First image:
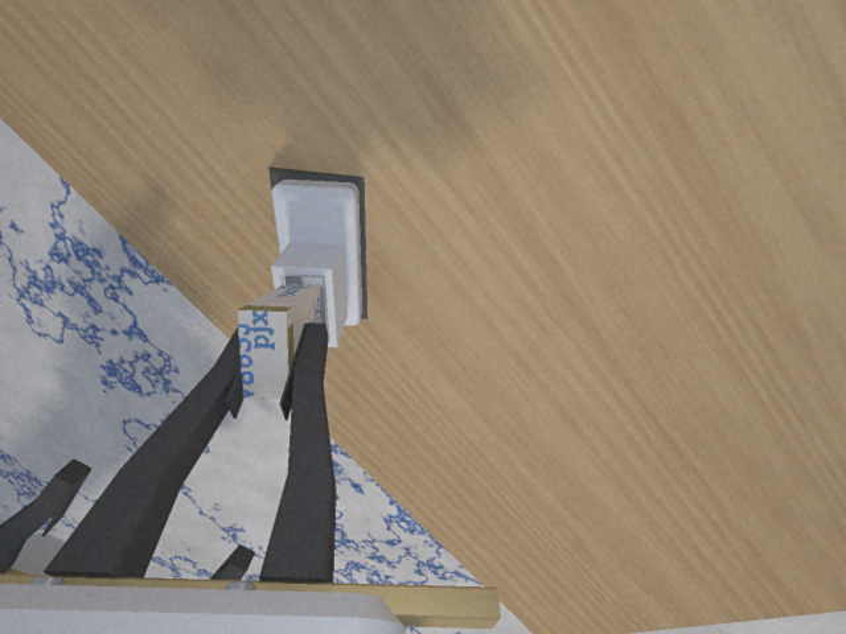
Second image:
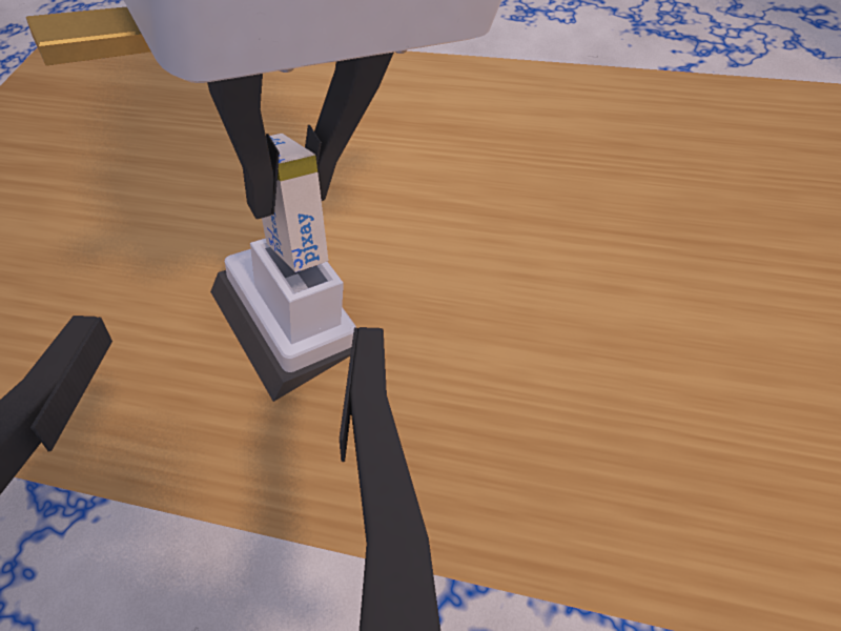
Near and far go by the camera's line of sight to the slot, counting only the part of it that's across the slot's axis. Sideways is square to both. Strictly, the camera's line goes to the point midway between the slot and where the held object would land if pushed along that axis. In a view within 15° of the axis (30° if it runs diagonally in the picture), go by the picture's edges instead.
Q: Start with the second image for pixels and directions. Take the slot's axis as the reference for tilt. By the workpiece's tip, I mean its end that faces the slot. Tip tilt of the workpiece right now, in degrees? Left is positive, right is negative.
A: -6°
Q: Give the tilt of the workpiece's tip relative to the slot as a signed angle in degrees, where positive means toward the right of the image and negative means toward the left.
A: +6°
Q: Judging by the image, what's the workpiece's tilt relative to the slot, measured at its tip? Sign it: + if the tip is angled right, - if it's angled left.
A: 6°
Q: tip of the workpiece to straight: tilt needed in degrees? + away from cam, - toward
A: +15°
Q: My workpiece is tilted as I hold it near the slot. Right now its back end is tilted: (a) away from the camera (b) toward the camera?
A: a
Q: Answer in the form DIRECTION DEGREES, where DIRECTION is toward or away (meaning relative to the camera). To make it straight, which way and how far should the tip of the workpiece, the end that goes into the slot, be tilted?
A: away 15
